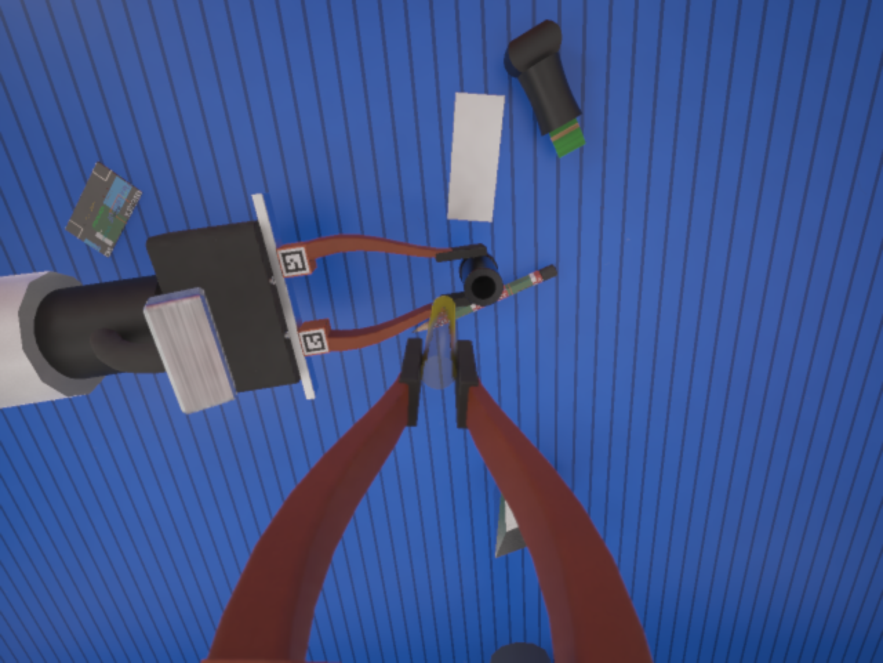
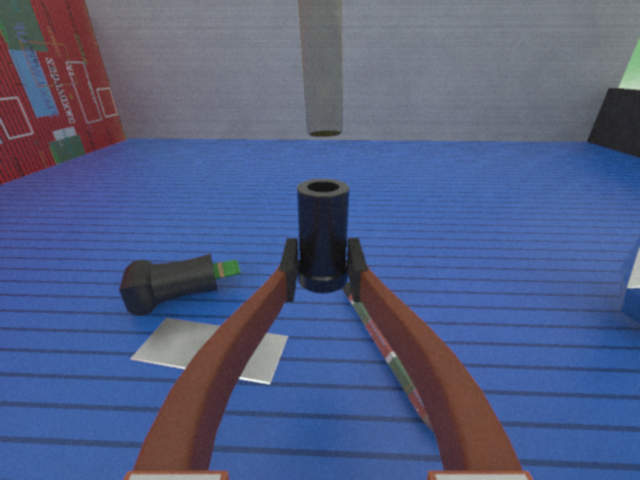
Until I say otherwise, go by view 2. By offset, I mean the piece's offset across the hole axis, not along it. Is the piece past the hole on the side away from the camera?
No
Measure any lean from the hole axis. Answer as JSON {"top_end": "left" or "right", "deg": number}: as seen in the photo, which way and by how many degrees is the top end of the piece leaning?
{"top_end": "left", "deg": 3}
